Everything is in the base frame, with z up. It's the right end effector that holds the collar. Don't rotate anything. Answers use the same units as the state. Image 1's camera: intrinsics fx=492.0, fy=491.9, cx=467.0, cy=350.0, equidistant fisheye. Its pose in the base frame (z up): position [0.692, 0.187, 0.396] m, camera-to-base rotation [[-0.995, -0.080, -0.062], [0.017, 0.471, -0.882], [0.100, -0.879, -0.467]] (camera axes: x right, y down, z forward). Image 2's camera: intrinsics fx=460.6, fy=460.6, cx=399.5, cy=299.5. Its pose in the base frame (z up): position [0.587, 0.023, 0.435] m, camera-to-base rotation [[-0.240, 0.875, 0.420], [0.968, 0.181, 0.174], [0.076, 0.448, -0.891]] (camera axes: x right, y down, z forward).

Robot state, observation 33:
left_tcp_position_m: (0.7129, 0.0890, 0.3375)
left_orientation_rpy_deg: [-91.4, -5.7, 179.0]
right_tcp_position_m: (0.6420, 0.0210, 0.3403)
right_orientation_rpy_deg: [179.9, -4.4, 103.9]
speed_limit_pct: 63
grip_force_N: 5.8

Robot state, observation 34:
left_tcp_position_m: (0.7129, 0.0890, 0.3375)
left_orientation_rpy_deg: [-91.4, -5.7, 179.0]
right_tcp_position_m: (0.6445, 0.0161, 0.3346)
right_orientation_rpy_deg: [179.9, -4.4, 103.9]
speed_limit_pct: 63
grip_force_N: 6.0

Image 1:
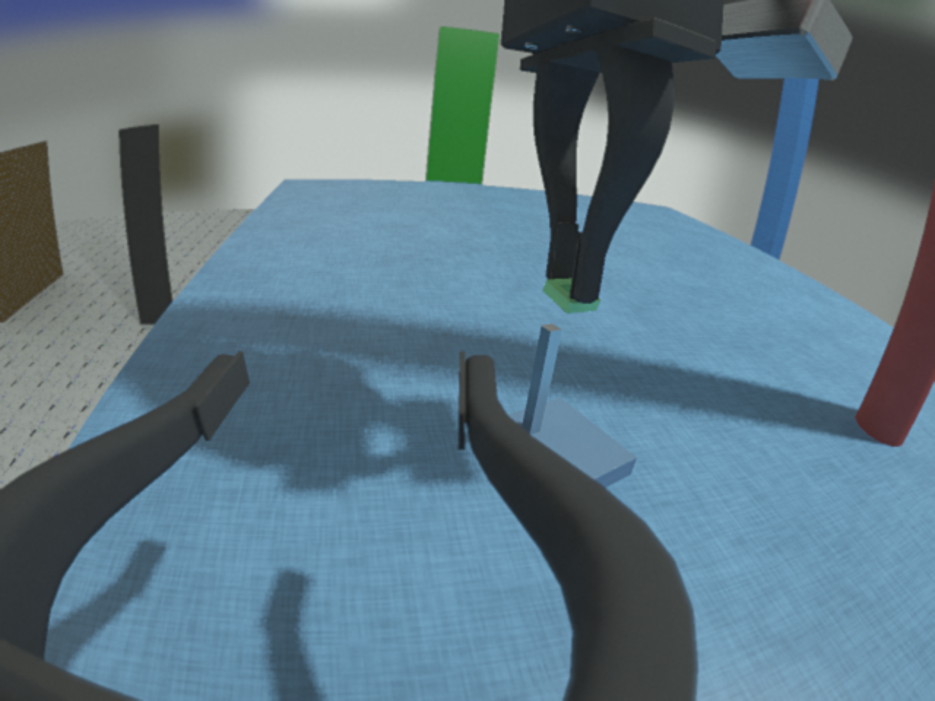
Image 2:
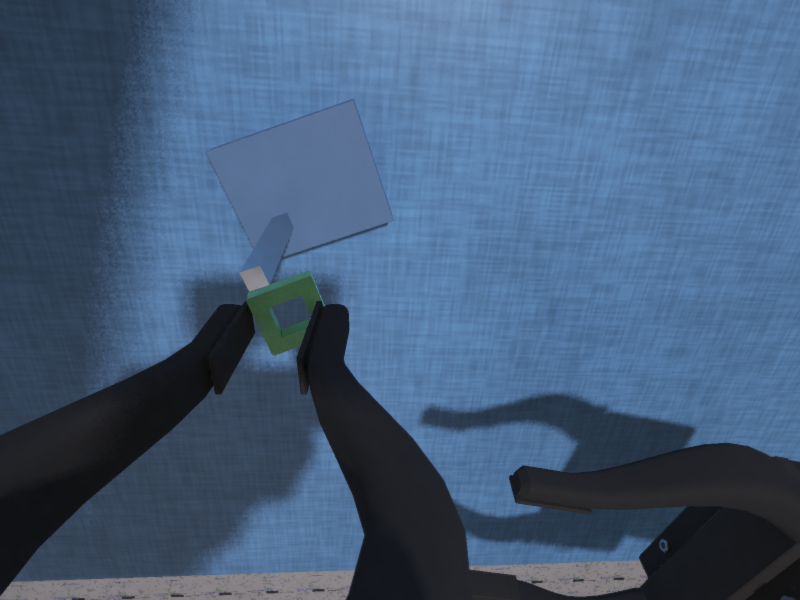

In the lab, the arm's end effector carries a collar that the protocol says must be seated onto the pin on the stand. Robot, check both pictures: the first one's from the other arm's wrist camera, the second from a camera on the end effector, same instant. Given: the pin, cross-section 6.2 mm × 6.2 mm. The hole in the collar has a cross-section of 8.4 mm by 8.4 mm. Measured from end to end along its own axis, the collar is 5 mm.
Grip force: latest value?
6.0 N

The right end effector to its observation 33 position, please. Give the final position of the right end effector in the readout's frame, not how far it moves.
(0.6420, 0.0210, 0.3403)
